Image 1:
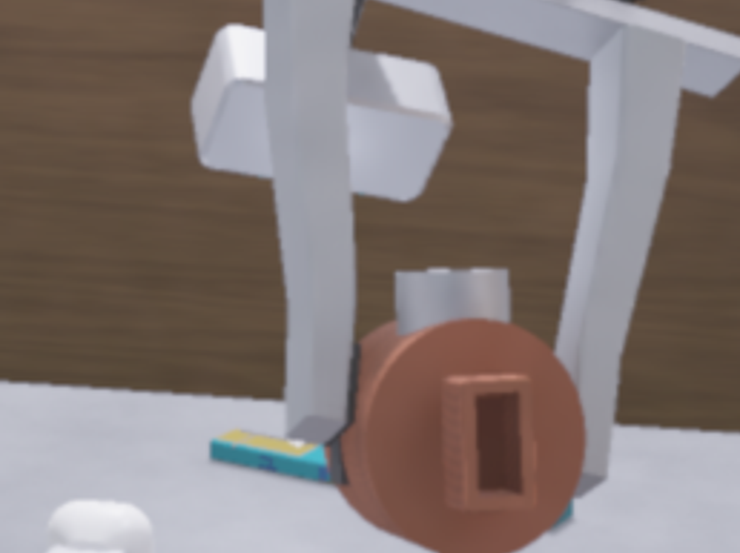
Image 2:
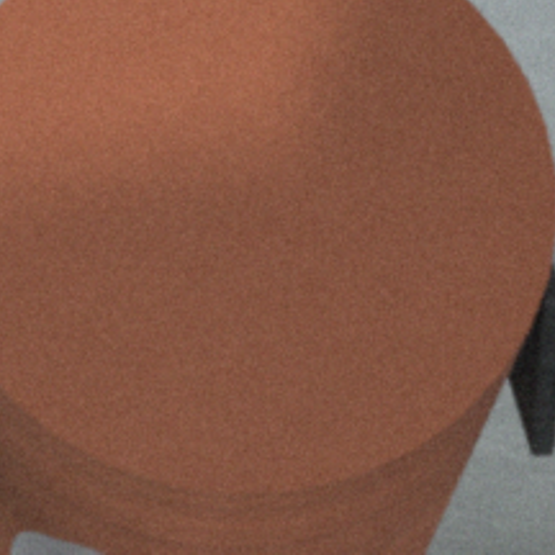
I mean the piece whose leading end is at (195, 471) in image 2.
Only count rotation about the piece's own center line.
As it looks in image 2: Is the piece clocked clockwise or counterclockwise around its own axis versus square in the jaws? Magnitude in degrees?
clockwise, 15 degrees
